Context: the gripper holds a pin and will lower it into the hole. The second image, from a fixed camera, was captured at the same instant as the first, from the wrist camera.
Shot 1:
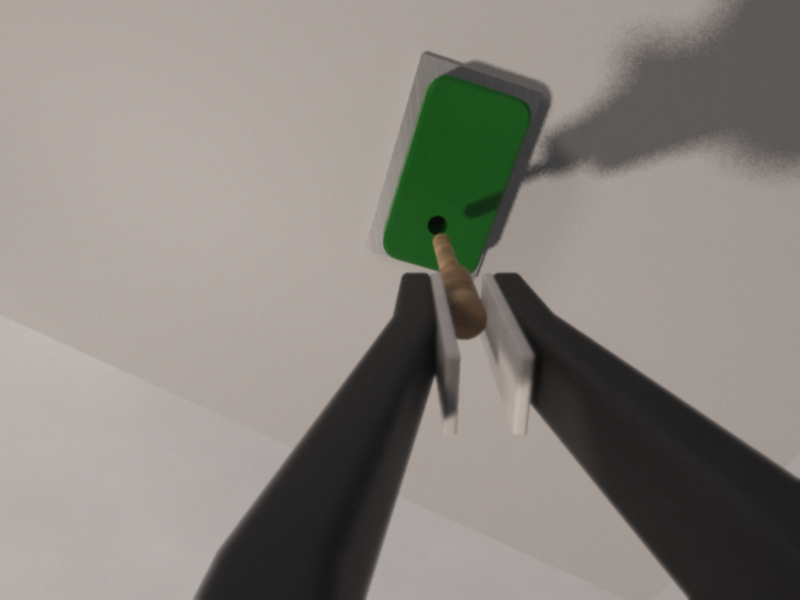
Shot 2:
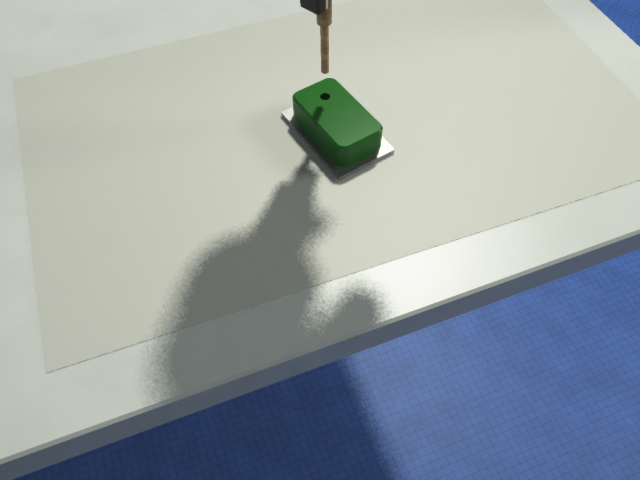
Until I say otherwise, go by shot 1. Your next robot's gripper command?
It's lined up and straight, so push it straight in.
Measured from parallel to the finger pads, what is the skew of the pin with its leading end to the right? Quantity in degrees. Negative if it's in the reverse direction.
0
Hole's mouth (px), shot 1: (437, 225)
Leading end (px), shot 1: (441, 241)
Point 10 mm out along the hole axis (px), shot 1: (439, 232)
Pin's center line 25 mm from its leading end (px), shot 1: (448, 264)
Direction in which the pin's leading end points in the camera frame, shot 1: [-0.01, -0.37, 0.93]
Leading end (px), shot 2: (325, 71)
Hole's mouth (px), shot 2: (325, 96)
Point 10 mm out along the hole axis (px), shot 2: (324, 85)
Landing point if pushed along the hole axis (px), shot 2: (325, 96)
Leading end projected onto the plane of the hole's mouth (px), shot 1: (436, 225)
